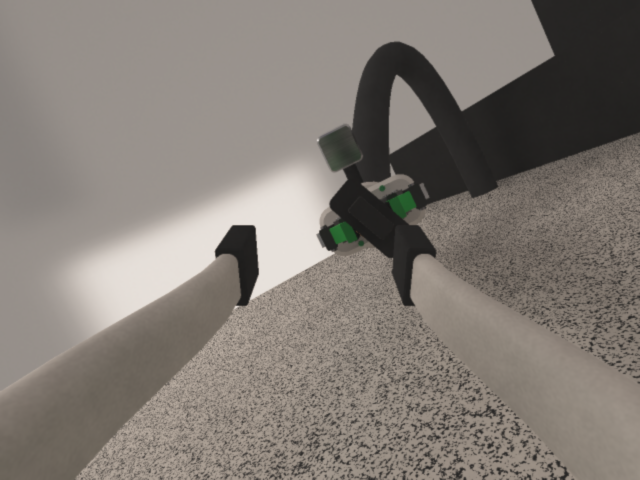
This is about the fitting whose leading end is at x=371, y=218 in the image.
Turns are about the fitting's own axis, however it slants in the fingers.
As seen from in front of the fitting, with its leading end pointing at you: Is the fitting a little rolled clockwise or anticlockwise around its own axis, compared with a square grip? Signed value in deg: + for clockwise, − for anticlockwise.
-24
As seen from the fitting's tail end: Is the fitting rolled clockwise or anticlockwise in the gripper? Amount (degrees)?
24° clockwise
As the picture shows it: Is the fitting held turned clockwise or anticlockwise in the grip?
anticlockwise
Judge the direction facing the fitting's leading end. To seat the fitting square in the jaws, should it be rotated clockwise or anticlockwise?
clockwise
